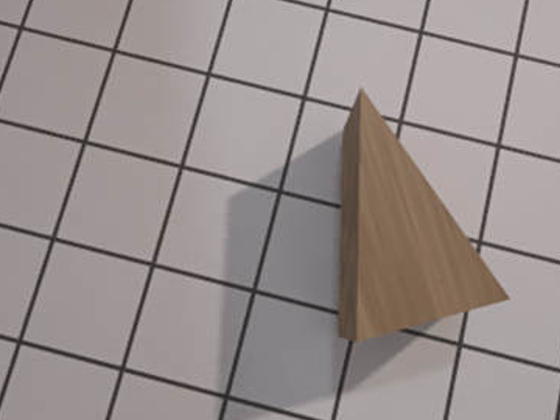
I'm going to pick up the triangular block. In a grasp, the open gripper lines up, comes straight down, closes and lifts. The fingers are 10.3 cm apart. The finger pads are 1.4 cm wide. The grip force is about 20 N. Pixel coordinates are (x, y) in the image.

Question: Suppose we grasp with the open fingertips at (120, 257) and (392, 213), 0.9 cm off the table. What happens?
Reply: A finger hits the triangular block on the way in.
